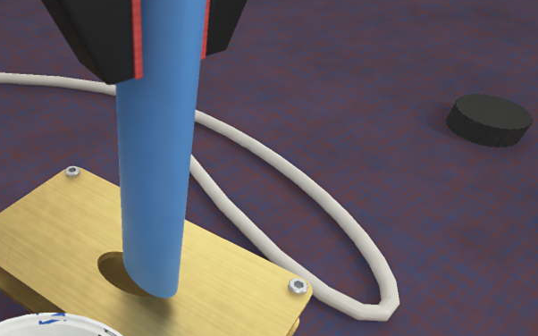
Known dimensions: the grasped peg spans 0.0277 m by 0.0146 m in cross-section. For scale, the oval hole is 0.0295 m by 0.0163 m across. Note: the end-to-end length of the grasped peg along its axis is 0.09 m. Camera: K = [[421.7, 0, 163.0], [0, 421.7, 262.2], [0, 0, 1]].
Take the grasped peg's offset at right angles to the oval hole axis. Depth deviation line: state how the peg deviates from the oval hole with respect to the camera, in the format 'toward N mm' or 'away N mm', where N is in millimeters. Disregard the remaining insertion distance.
toward 5.5 mm
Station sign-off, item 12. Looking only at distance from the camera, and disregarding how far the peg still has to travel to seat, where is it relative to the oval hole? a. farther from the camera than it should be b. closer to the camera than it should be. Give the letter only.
b
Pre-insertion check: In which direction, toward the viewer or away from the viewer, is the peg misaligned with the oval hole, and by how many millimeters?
Toward the viewer, 5.5 mm
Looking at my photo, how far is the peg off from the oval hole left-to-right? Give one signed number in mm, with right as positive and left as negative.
+7.1 mm
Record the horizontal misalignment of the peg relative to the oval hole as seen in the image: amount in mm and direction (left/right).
7.1 mm right
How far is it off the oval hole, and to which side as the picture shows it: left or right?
7.1 mm to the right
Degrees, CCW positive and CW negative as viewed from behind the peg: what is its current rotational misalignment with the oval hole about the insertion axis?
-19°
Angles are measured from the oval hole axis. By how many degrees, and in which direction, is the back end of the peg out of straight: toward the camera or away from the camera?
3°, away from the camera
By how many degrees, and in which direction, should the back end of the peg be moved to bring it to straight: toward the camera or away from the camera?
3°, toward the camera
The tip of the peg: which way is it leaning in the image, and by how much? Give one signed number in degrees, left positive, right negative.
2°
